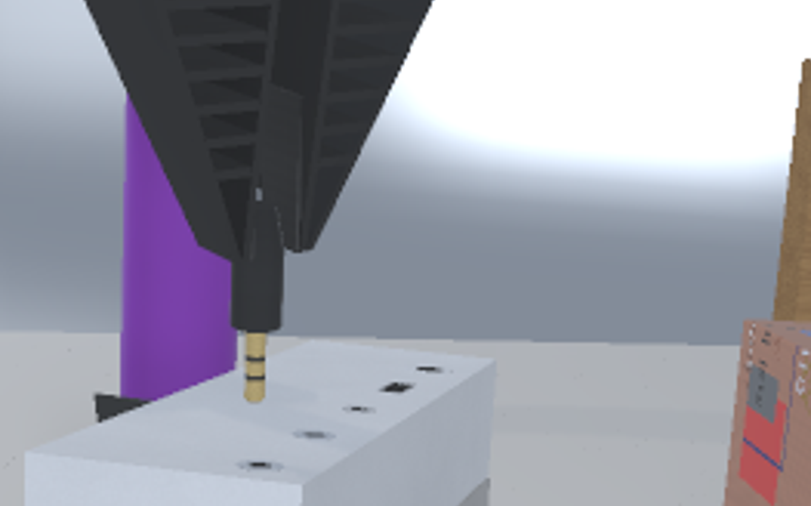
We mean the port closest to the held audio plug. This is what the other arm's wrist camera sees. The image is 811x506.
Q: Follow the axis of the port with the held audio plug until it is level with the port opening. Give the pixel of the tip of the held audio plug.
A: (251, 462)
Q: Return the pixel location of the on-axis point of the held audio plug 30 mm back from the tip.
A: (258, 233)
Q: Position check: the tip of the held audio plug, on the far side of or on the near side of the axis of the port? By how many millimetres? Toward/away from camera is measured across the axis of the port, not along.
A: Can't tell exactly from this view: somewhere between 0.0 mm and 11.0 mm to the far side. A closer look or another angle would help.
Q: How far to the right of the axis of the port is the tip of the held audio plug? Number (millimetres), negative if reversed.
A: -1.5
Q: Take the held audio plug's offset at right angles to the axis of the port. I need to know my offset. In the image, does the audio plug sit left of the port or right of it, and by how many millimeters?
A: Left of it, 1.5 mm
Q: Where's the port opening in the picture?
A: (260, 465)
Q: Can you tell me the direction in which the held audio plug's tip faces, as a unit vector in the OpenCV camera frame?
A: [-0.09, 0.90, 0.44]
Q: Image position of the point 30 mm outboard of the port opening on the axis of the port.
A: (267, 293)
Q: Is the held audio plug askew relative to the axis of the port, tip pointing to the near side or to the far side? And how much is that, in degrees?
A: far side, 12°
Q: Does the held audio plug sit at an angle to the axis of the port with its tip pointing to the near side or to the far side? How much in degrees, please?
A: far side, 12°
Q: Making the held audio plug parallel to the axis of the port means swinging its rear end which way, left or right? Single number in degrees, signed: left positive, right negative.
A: -1
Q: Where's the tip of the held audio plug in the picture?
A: (254, 400)
